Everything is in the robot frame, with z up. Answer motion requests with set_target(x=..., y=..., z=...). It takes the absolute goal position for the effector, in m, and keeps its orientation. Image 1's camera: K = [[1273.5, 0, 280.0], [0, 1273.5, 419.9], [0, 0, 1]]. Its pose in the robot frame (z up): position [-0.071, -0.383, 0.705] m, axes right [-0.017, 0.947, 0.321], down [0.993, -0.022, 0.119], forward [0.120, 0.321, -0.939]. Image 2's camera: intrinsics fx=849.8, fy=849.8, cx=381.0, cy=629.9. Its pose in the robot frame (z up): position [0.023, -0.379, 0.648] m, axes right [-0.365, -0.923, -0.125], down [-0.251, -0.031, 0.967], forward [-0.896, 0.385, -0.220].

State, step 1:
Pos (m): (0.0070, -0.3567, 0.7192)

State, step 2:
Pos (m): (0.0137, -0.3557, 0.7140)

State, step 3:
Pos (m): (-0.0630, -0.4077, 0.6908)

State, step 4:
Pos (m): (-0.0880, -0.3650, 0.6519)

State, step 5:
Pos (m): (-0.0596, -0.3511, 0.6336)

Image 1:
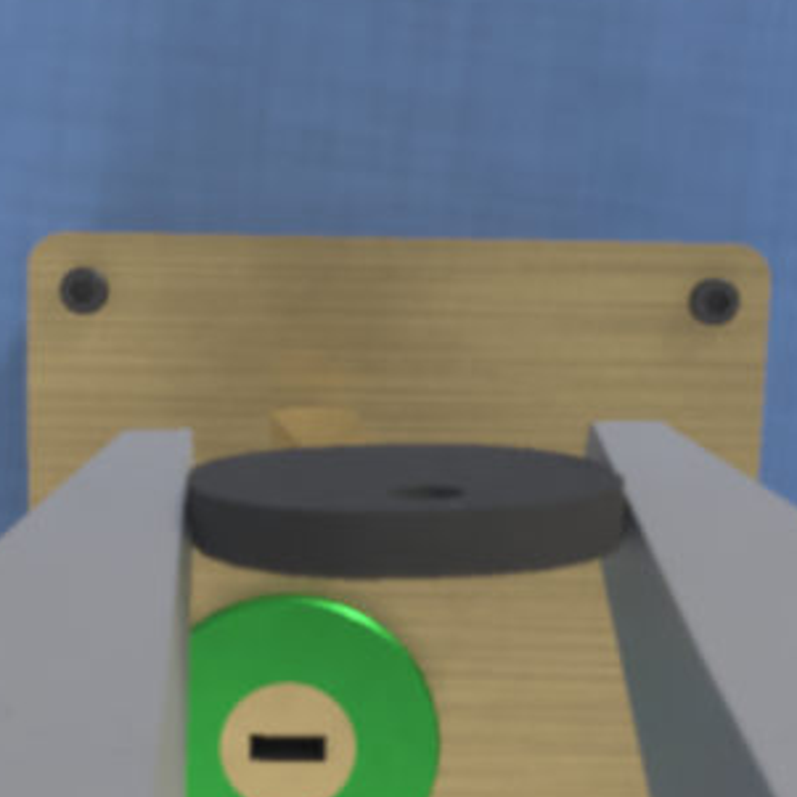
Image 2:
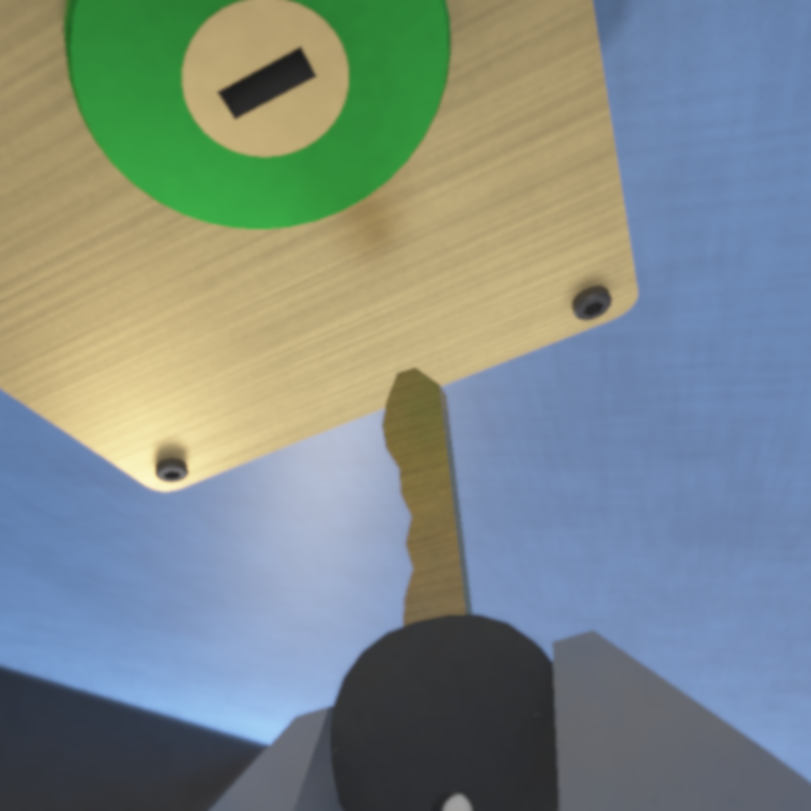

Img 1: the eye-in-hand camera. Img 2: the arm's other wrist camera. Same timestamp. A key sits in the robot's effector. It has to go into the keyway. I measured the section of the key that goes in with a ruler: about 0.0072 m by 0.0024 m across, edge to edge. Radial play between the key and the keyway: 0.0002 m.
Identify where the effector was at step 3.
(-0.0630, -0.4077, 0.6908)
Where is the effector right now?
(-0.0596, -0.3511, 0.6336)
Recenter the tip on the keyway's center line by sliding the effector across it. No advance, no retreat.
set_target(x=-0.0264, y=-0.3521, z=0.6333)
